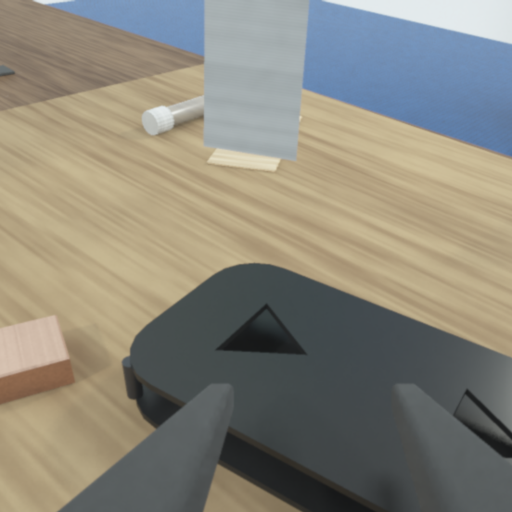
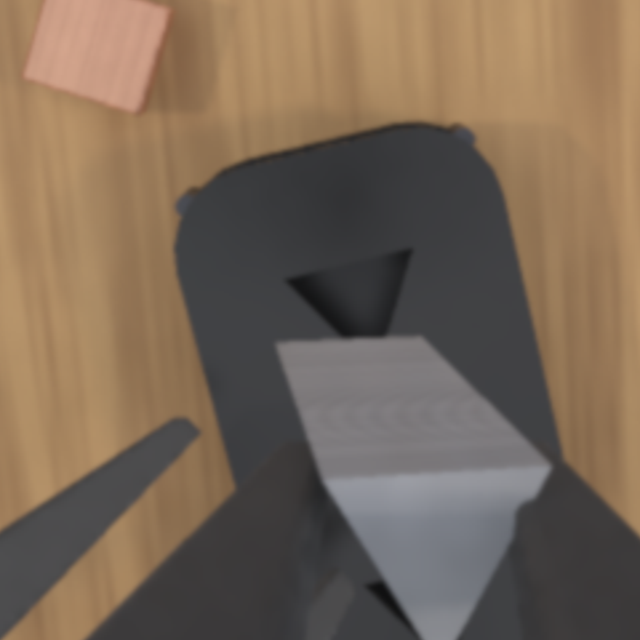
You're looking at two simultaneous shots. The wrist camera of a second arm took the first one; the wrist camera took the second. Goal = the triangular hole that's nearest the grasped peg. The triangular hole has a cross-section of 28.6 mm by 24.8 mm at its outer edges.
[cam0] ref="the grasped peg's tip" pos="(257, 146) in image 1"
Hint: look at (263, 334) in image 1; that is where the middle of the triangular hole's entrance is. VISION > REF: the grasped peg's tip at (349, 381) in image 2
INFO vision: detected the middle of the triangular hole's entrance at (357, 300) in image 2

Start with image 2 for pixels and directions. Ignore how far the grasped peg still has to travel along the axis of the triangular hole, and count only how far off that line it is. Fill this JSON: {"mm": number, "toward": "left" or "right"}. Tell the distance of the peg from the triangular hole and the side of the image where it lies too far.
{"mm": 2.6, "toward": "left"}
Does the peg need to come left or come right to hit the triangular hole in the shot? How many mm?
Right, 2.6 mm
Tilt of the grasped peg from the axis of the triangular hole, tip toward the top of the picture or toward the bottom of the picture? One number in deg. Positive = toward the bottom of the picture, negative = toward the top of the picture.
3.9
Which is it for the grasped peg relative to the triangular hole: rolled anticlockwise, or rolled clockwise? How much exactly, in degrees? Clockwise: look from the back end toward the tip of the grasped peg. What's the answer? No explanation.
13.3° clockwise
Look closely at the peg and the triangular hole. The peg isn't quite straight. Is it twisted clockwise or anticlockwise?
clockwise
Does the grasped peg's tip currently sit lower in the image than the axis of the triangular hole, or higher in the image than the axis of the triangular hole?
higher
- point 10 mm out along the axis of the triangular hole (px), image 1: (263, 310)
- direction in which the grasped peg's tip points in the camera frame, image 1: [-0.09, 0.88, 0.47]
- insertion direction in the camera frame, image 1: [-0.07, 0.81, 0.58]
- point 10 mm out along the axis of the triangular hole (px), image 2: (358, 310)
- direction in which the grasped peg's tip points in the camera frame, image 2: [-0.17, -0.08, 0.98]
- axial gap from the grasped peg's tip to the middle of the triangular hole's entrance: 64.2 mm
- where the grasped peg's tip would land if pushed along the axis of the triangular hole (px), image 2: (345, 296)
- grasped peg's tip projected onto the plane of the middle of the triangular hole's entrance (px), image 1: (255, 336)
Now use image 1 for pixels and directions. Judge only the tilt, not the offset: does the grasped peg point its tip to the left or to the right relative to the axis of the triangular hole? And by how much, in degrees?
2.0° left
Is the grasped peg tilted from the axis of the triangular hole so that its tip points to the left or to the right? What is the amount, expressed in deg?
2.0° left
